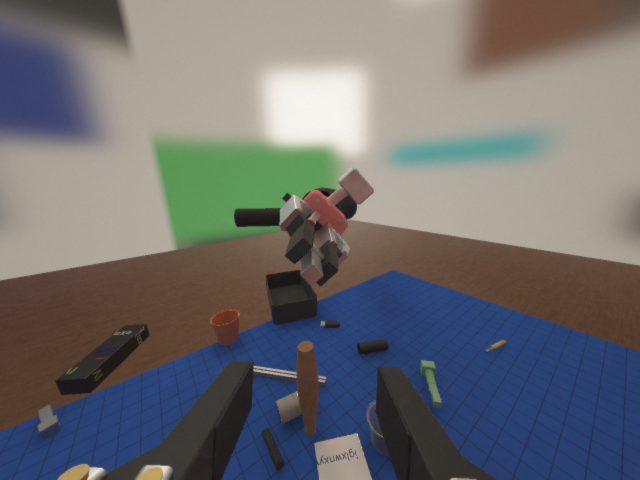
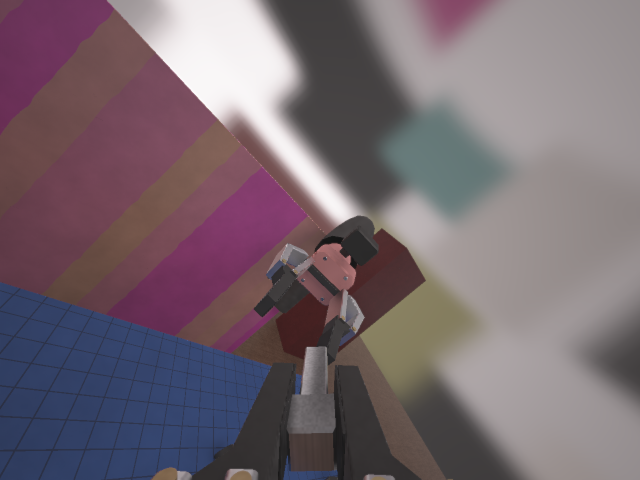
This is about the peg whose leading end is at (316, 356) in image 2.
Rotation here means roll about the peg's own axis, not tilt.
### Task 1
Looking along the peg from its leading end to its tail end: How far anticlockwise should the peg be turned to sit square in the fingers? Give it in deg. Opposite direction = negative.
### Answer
+5
